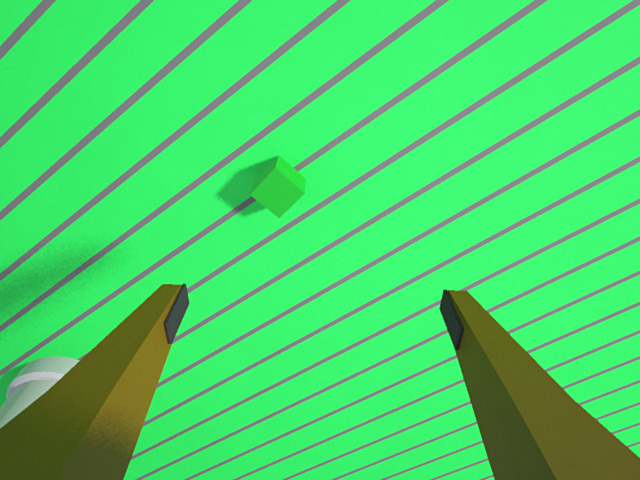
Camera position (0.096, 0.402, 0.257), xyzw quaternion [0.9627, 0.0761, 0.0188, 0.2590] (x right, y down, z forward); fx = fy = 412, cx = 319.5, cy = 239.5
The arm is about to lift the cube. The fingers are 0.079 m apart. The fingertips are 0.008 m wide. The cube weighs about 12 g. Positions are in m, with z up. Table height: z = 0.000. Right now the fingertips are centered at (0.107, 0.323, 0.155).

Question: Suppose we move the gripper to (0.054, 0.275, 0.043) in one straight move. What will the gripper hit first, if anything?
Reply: Nothing

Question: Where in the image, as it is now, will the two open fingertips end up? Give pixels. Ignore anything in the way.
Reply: (152, 231) and (285, 234)

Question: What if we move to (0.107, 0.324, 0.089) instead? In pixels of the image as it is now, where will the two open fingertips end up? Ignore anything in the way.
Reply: (229, 202) and (404, 206)

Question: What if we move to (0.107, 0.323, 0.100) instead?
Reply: (224, 214) and (408, 218)
